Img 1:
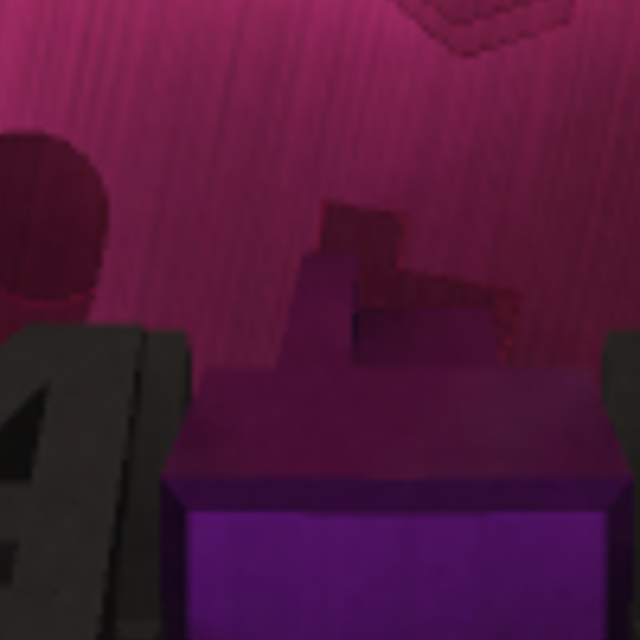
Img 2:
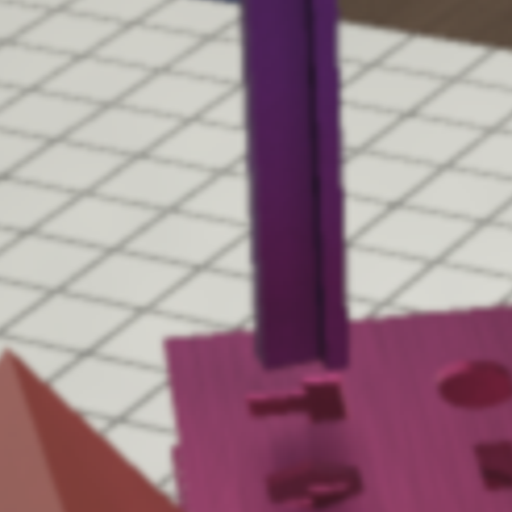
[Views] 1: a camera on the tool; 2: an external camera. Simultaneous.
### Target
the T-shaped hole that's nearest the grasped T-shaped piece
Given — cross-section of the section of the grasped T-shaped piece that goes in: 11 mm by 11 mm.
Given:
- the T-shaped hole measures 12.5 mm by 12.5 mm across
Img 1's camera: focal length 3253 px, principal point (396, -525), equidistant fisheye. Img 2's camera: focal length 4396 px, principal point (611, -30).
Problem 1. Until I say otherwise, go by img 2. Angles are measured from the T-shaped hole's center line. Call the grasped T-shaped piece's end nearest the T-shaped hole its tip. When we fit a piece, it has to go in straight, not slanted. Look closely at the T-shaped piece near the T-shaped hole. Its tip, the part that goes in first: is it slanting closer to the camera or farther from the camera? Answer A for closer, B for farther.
B
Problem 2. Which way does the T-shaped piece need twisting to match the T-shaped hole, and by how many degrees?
Clockwise, 11°
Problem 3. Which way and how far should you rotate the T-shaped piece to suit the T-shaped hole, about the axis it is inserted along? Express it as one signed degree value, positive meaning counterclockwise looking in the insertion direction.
-11°
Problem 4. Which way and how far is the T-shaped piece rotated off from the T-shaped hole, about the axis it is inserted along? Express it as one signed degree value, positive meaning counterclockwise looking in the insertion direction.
+11°
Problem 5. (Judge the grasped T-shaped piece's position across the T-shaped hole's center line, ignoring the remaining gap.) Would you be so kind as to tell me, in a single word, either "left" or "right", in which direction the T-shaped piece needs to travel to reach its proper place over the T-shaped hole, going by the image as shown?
left
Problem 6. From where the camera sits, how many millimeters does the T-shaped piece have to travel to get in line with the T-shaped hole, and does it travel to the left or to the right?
1 mm, to the left
